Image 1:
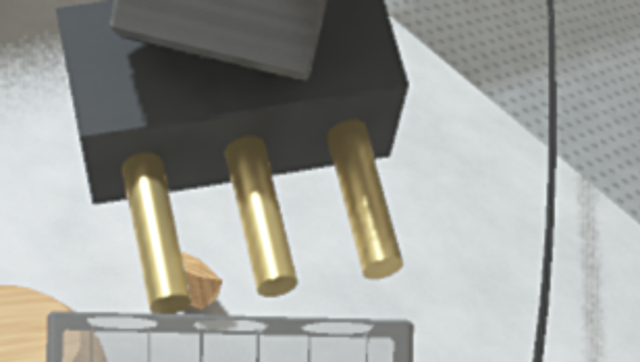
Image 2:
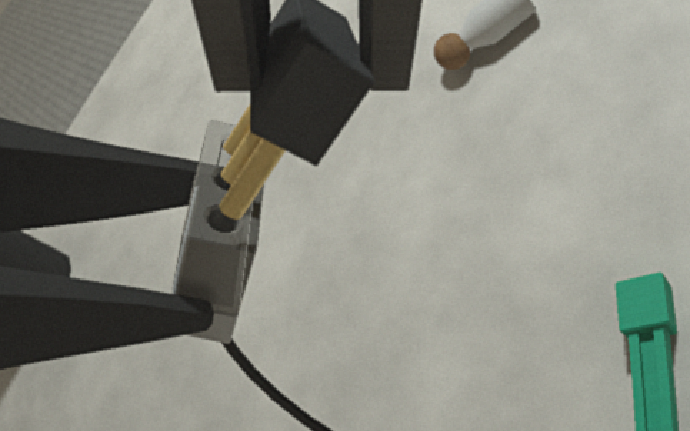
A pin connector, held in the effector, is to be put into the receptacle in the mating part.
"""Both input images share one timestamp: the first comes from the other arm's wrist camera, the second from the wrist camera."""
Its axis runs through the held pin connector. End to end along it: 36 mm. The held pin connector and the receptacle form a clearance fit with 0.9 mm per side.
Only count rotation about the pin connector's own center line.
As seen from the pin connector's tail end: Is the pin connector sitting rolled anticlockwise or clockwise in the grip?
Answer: anticlockwise
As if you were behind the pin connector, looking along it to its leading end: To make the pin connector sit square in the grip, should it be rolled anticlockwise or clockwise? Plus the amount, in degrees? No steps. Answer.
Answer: clockwise, 9°
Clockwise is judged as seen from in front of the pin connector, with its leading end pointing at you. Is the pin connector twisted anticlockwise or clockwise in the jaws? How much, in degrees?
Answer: clockwise, 9°
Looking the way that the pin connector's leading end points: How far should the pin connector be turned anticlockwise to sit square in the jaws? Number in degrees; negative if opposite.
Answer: -9
